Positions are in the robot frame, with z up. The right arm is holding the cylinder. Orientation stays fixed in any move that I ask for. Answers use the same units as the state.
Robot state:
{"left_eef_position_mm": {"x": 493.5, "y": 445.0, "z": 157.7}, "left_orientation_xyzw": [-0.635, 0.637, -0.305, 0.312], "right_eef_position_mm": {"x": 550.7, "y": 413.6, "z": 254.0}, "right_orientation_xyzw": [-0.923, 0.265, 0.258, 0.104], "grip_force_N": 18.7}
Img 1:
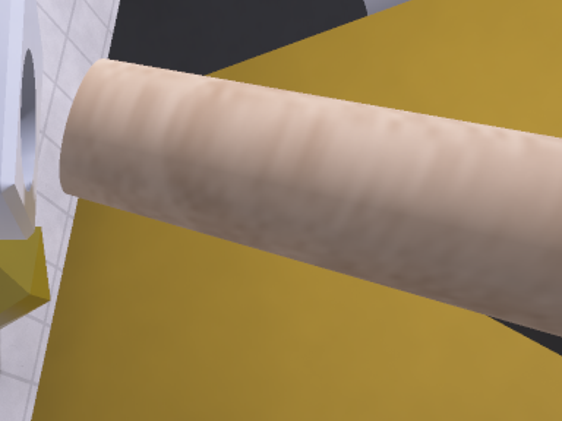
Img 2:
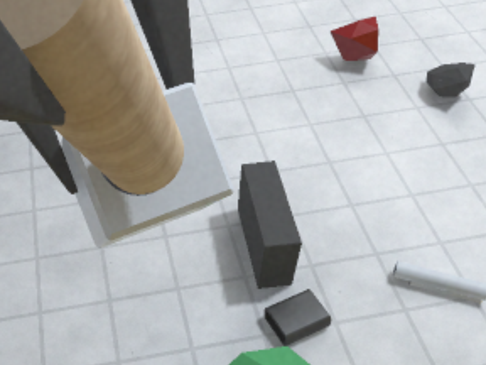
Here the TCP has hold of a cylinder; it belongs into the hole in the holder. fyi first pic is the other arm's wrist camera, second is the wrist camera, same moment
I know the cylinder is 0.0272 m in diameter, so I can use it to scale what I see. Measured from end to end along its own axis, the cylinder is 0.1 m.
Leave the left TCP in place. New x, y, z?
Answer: {"x": 493.5, "y": 445.0, "z": 157.7}
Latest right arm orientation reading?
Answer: [-0.923, 0.265, 0.258, 0.104]
